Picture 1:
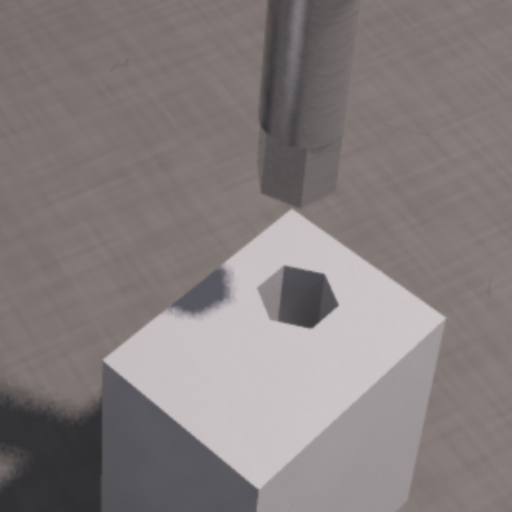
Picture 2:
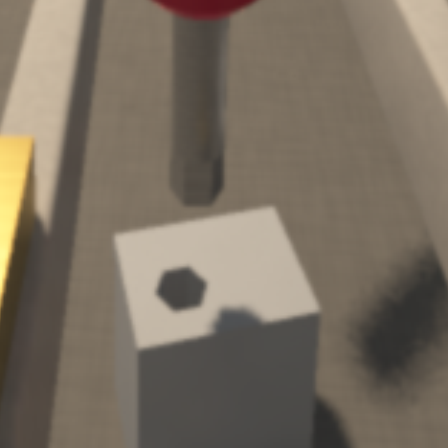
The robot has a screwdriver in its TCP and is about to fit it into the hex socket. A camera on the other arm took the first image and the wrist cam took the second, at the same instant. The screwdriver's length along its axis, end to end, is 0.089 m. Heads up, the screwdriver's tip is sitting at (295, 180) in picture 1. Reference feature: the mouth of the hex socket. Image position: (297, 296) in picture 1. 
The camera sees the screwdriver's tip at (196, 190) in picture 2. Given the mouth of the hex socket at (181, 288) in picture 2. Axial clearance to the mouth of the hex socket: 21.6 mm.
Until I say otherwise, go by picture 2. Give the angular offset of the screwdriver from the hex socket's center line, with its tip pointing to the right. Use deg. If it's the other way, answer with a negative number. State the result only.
0

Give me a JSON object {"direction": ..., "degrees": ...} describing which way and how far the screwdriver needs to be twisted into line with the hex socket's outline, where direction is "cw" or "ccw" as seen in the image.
{"direction": "ccw", "degrees": 13}

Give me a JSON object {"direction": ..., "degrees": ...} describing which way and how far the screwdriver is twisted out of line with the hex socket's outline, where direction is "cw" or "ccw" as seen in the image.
{"direction": "cw", "degrees": 13}
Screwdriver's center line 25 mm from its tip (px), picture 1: (313, 11)
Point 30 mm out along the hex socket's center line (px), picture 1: (319, 119)
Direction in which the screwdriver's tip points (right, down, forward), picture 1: [-0.01, 0.75, 0.66]
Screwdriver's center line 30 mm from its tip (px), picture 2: (200, 42)
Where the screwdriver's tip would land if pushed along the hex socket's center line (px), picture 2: (194, 289)
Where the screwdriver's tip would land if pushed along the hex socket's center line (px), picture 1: (281, 304)

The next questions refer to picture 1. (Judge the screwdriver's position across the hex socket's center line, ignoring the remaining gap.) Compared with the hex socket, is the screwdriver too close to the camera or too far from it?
Too close
